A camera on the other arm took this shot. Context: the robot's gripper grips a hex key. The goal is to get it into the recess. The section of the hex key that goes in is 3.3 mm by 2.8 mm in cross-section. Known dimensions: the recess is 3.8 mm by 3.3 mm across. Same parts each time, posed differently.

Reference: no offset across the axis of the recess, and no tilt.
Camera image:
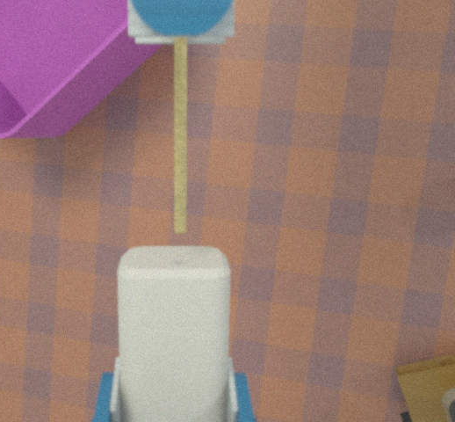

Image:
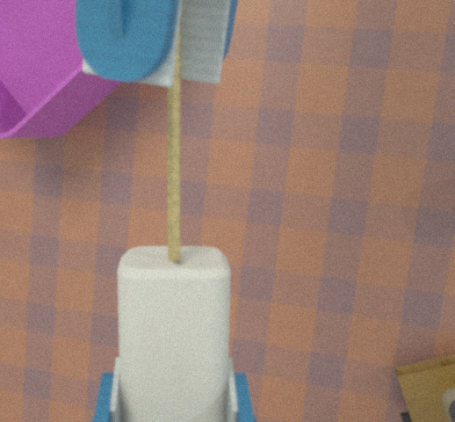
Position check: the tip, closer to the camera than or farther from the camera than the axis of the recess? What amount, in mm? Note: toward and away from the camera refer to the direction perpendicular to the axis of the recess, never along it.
farther, 1 mm

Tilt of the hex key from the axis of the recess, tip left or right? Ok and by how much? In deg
0°

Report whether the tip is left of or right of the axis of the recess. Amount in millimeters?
left, 1 mm
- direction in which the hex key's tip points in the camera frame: [0.00, 0.97, 0.26]

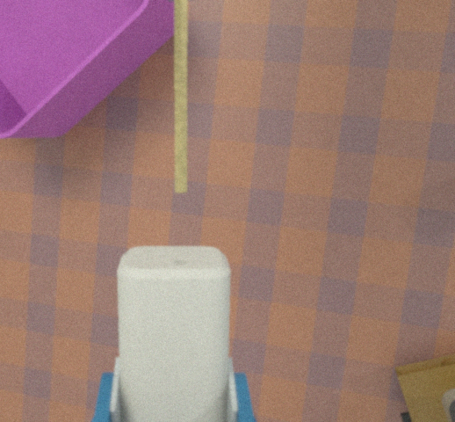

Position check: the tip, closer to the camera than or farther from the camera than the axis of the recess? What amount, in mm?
0 mm

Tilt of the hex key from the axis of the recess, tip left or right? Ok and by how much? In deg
0°

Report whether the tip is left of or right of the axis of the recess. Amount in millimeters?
0 mm
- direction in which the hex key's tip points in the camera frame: [0.00, 0.98, 0.22]

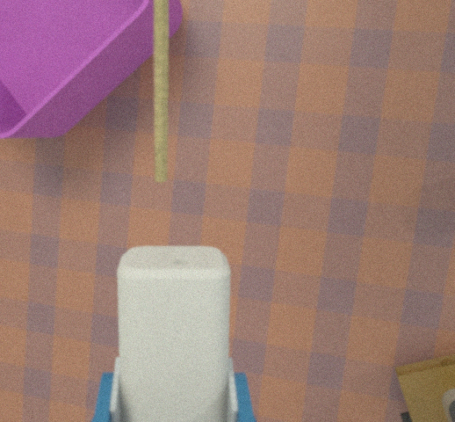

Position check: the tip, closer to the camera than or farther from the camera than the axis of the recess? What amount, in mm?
0 mm

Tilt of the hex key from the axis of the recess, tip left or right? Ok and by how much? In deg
left, 1°

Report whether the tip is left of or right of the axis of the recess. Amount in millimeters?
left, 5 mm
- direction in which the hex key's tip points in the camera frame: [-0.01, 0.85, 0.52]

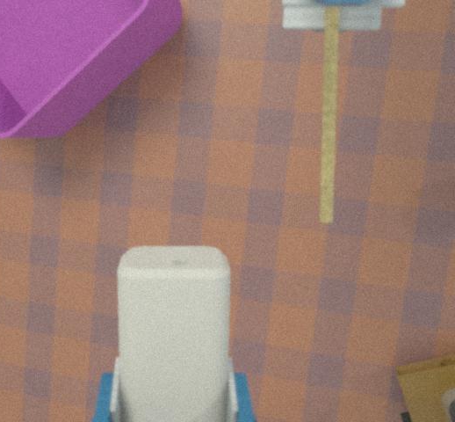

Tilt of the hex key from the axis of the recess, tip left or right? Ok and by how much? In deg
right, 2°

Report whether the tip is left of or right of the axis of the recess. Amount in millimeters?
right, 34 mm
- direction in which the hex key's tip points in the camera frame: [0.05, 0.95, 0.29]

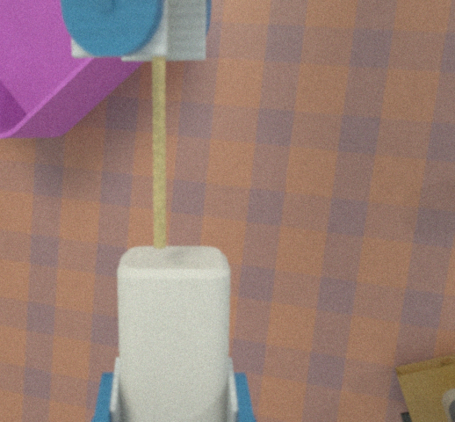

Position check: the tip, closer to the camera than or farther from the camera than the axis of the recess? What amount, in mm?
closer, 1 mm

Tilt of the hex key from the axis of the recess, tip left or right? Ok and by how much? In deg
0°

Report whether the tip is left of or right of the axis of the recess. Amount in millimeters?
left, 5 mm
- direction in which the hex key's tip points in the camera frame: [0.00, 0.98, 0.22]

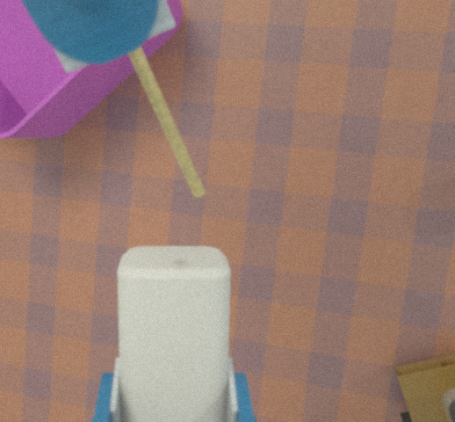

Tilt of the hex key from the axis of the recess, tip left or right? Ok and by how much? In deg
right, 21°

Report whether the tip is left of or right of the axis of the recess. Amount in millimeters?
right, 5 mm
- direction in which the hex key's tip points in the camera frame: [0.38, 0.76, 0.53]

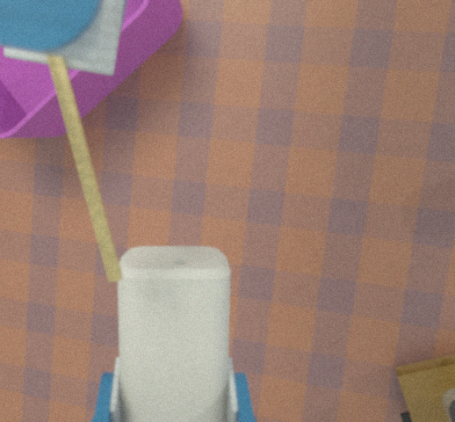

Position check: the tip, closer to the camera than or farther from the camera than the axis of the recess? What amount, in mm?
closer, 21 mm

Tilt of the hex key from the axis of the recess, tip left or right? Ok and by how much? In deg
right, 13°

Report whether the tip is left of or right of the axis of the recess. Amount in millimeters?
left, 14 mm
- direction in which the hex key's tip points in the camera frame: [0.22, 0.93, 0.29]
